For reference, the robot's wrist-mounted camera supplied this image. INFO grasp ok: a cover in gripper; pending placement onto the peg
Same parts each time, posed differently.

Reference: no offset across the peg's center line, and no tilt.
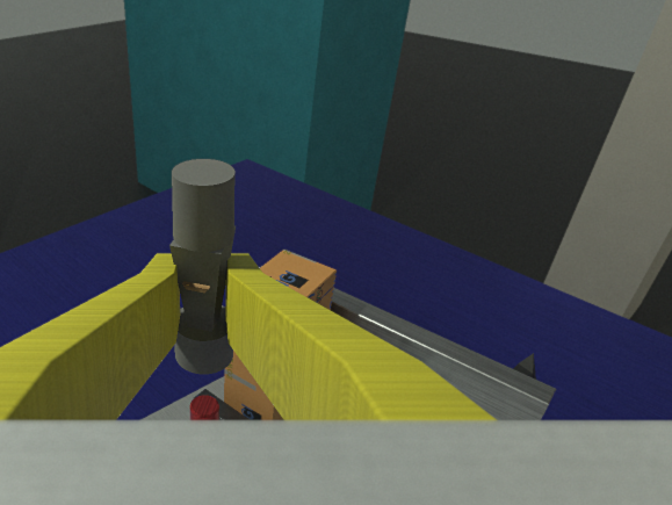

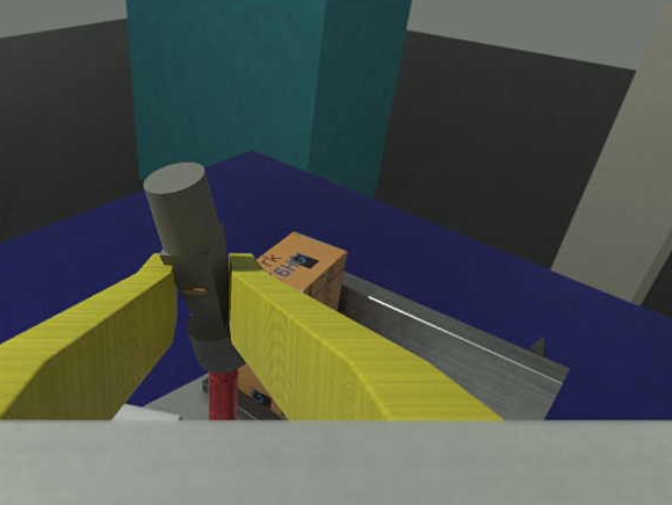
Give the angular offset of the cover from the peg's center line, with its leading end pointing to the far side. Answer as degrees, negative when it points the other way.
2
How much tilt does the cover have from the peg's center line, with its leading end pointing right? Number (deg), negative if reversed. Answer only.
13
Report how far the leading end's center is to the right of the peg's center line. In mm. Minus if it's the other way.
0.5
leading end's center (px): (225, 351)
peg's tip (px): (223, 370)
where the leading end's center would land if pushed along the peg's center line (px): (224, 380)

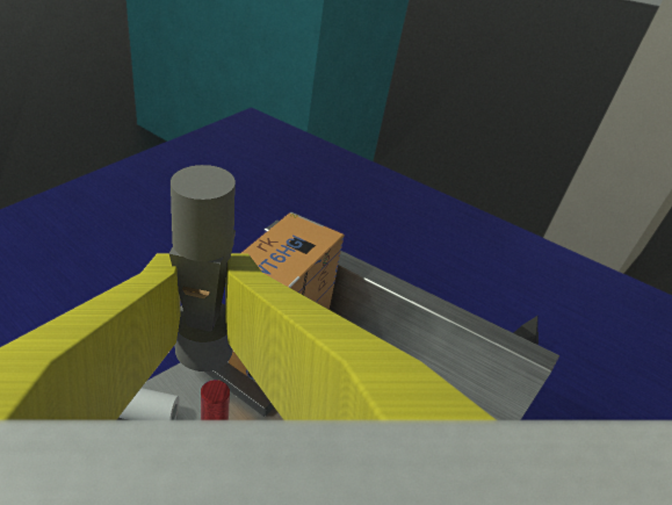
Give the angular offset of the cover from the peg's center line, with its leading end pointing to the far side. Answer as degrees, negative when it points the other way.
0
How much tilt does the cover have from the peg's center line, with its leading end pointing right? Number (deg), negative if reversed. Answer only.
0
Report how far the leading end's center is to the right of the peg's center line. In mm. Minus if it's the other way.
-3.7
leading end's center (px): (203, 349)
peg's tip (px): (215, 390)
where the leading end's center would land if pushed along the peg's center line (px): (204, 387)

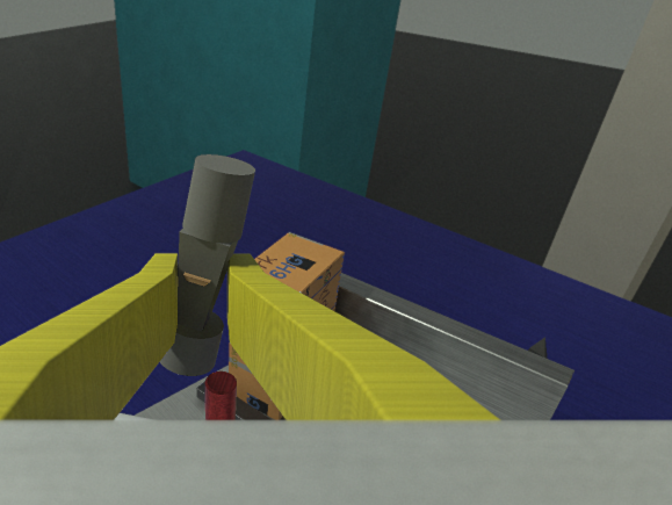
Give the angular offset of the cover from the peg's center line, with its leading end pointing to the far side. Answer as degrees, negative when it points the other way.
-7
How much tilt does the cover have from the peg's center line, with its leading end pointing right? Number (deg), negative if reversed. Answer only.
-11
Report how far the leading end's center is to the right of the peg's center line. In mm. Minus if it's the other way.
-10.5
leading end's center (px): (186, 357)
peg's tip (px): (221, 381)
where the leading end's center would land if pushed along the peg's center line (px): (186, 376)

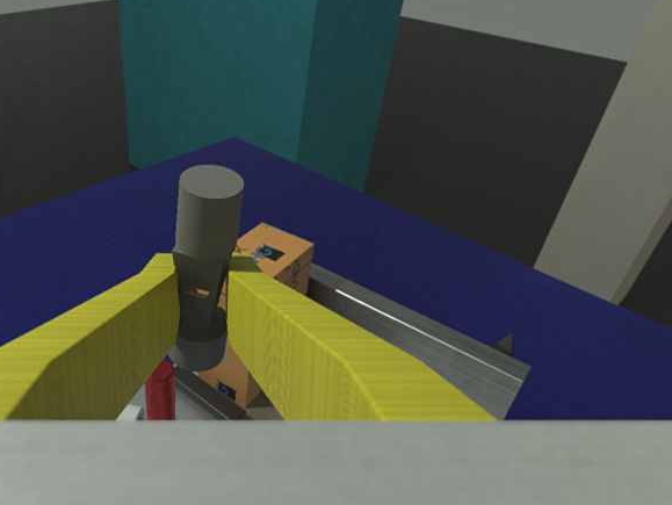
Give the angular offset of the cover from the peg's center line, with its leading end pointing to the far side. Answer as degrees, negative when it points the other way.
4
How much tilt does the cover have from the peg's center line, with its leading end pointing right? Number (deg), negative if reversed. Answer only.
-3
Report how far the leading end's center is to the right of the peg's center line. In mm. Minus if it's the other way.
11.6
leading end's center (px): (196, 349)
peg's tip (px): (159, 368)
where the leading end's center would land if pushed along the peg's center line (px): (195, 367)

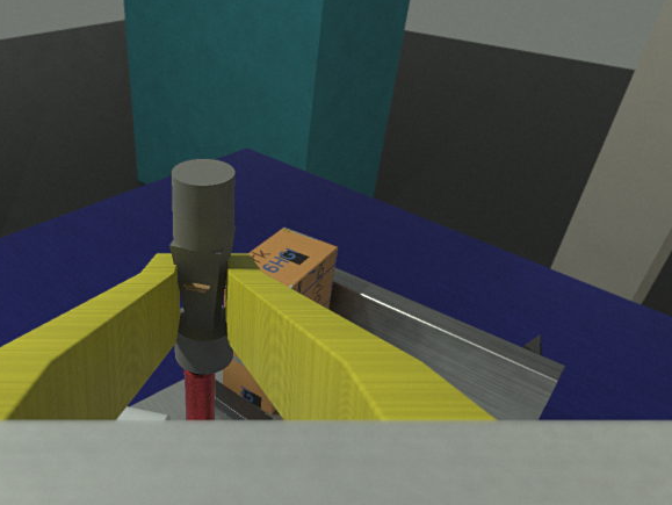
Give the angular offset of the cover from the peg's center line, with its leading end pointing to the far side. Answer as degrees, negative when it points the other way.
0
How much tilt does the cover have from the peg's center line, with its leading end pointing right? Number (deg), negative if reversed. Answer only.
0
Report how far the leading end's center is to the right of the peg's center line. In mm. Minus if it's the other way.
1.5
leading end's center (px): (204, 354)
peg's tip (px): (199, 365)
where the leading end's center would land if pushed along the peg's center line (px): (204, 367)

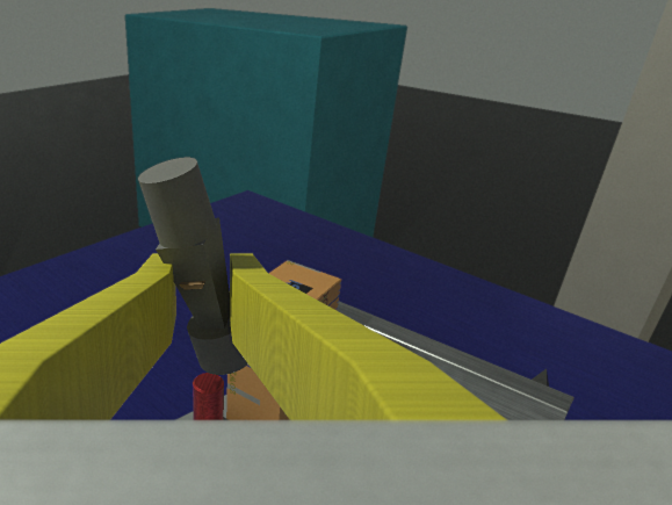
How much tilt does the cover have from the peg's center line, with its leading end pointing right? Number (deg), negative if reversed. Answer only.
15
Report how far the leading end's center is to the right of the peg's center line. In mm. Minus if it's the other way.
5.8
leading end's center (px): (227, 355)
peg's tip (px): (208, 381)
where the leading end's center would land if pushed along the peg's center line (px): (227, 381)

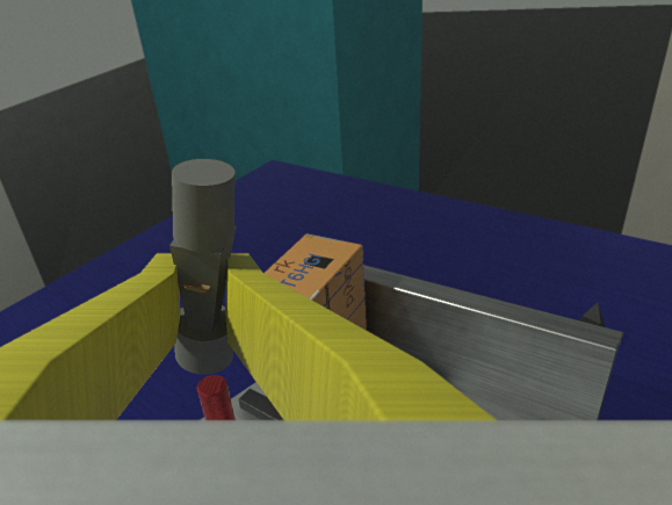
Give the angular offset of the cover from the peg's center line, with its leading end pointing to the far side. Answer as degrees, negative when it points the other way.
4
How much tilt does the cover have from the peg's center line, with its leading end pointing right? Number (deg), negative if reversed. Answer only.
-10
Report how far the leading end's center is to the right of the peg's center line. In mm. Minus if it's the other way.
0.1
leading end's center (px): (204, 354)
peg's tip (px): (211, 384)
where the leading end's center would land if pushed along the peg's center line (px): (211, 384)
